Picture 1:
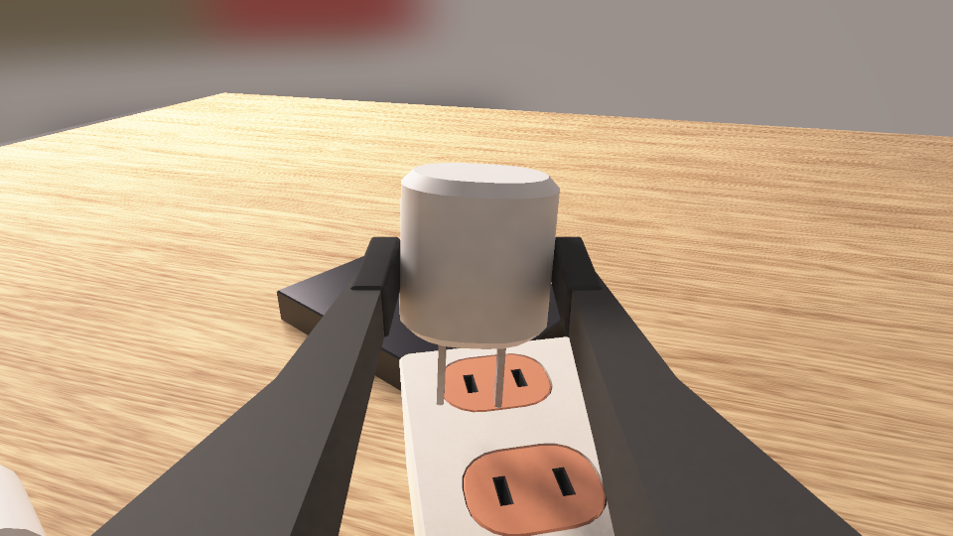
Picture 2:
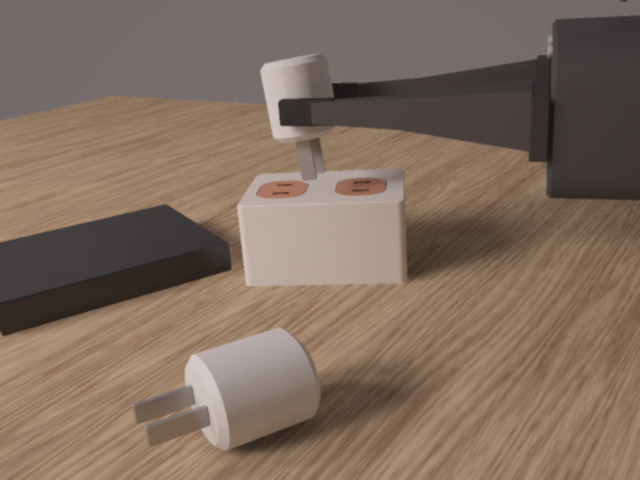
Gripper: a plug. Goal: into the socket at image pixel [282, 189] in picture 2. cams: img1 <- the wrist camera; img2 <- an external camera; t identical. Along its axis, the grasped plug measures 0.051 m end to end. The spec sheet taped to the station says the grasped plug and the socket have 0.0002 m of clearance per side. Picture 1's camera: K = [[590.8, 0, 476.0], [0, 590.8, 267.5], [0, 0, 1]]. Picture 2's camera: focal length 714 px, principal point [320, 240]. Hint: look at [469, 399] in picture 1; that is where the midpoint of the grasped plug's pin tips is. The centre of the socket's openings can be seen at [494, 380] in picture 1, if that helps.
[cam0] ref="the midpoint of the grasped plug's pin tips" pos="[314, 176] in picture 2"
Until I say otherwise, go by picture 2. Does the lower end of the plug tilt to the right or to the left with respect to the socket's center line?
right
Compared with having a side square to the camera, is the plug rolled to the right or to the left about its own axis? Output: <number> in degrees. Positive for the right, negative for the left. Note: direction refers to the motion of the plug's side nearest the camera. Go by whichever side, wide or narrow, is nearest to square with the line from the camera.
-20
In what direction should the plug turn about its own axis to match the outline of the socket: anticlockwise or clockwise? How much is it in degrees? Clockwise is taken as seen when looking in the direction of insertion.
anticlockwise, 11°
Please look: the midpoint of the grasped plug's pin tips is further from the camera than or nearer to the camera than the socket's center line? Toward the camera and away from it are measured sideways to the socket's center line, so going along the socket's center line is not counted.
nearer
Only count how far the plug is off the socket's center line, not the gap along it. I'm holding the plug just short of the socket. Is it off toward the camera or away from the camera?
It's off toward the camera.
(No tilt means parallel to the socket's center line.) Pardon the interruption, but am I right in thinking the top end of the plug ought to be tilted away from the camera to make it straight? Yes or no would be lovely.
No
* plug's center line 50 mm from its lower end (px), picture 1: [481, 175]
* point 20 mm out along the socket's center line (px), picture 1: [496, 312]
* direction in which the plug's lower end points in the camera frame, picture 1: [-0.05, 0.95, 0.32]
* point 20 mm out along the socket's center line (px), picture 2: [278, 145]
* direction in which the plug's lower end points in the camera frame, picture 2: [0.17, 0.95, 0.27]
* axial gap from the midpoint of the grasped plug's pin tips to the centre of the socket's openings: 7.9 mm
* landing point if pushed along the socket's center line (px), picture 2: [315, 194]
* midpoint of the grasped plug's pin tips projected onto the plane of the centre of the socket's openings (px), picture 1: [469, 427]
